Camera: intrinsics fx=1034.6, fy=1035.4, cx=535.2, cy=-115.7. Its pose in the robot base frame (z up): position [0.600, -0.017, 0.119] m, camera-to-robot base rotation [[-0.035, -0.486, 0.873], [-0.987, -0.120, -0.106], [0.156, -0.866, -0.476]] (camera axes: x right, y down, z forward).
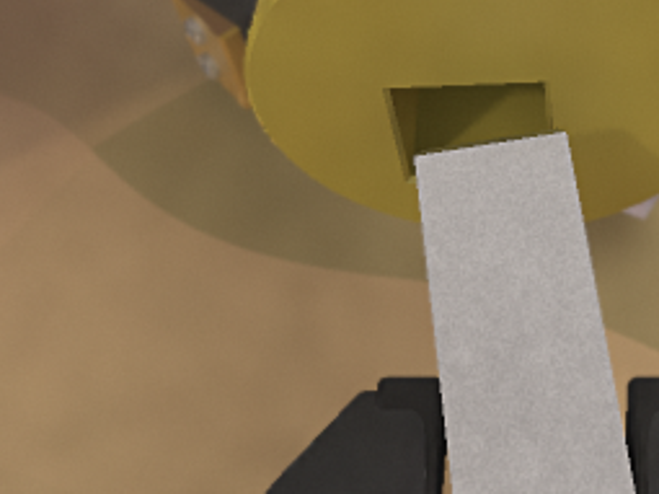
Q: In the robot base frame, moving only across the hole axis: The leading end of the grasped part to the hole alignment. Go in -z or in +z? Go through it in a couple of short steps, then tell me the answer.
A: Move right ≈ -1.7 mm, along [-0.02, -0.99, 0.10]
Move away from the camera ≈ 1.9 mm, along [0.20, -0.10, -0.97]
z: -1.7 × 0.1 + 1.9 × -0.97 = -2.0 mm
Final answer: -z

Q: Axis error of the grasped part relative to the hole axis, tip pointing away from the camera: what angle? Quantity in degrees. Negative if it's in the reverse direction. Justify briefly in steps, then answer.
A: If it were straight, the grasped part would be seen about 55° from end-on
It's seen about 74° from end-on
Its rear end leans 74 - 55 = 19° away from the camera, so its tip points towards the camera
Final answer: -19

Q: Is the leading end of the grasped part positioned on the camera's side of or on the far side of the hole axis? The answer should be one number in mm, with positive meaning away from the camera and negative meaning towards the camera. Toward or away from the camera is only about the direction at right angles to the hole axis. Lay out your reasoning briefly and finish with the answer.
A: Tip at (490, 159), hole at (473, 135)
Gap along the axis ≈ 4.0 mm
Pushed straight in, it lands at (491, 123)
Its miss has a component of 12.2 px towards the camera
Scale that way ≈ 6.23 px/mm
Offset = 12.2 / 6.23 = 2.0 mm
Final answer: -2.0

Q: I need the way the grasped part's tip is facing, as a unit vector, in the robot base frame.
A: [0.86, 0.22, 0.47]

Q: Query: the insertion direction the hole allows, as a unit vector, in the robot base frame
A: [0.98, 0.00, 0.20]

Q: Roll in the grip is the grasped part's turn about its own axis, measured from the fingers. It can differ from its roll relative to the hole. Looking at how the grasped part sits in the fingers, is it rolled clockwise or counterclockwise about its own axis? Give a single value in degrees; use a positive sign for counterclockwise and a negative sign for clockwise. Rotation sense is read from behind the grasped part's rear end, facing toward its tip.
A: -2

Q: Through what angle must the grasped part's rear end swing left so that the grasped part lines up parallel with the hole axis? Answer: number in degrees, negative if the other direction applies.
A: 11

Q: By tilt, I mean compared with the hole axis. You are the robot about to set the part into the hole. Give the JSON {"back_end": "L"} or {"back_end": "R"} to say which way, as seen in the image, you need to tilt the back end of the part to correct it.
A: {"back_end": "L"}
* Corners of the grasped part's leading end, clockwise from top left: (421, 150), (557, 128), (552, 166), (429, 187)
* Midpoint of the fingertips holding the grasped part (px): (536, 405)
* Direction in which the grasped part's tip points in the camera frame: [-0.17, -0.85, 0.50]
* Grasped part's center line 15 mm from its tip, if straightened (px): (484, 314)
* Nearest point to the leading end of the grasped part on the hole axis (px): (472, 170)
